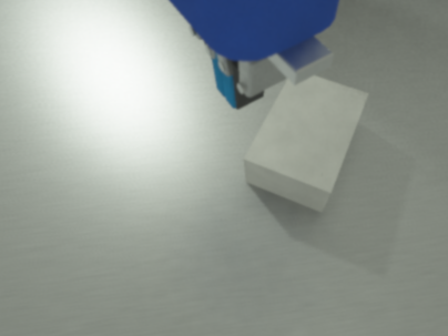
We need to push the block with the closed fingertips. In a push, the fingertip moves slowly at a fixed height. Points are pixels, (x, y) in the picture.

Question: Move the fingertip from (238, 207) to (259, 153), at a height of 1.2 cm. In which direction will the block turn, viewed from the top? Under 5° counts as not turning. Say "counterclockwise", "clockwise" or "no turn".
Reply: clockwise

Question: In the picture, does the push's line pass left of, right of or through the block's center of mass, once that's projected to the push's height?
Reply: Left of it

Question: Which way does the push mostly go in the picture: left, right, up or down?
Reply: up
